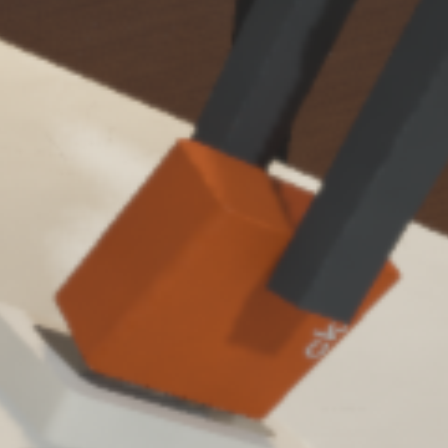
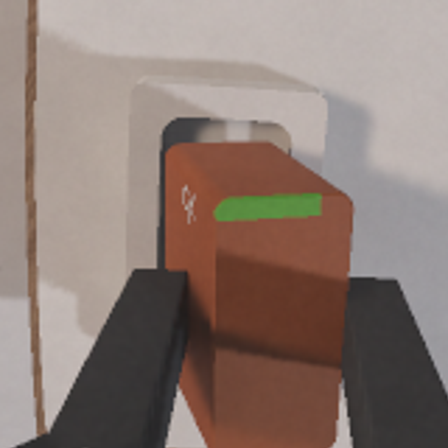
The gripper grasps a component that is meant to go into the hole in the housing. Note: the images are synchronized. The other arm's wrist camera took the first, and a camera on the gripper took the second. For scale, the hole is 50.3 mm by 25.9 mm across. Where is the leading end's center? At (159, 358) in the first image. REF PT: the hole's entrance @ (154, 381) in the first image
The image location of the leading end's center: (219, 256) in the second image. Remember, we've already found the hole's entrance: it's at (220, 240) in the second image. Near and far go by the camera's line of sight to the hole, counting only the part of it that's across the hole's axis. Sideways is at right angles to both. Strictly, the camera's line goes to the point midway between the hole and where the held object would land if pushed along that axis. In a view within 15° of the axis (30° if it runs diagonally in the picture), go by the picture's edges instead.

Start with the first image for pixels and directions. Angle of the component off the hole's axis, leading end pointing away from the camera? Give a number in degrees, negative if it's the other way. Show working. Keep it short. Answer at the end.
If it were straight, the component would be seen about 77° from end-on
It's seen about 66° from end-on
Its tail end leans 77 - 66 = 11° closer to the camera, so its leading end points farther from the camera
=> 11

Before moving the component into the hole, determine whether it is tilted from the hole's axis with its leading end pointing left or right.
left

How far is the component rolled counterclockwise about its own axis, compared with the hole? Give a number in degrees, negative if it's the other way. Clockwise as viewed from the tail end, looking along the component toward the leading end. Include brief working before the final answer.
Across its leading end, its midline runs from (139, 322) to (180, 397)
Matched to the hole, that would run from (140, 322) to (179, 397)
So it's rolled about 2° counterclockwise
=> 2
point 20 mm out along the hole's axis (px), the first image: (205, 292)
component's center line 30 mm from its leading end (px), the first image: (260, 244)
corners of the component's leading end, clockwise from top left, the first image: (50, 293), (221, 349), (265, 422), (88, 370)
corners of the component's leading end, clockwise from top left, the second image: (166, 145), (275, 142), (267, 354), (167, 365)
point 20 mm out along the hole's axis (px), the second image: (219, 277)
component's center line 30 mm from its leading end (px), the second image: (264, 316)
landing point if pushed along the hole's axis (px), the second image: (219, 248)
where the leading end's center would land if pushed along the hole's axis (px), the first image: (147, 379)

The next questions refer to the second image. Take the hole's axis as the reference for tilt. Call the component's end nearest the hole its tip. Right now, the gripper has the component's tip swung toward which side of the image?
Left

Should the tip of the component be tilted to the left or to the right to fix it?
The tip should be tilted to the right.
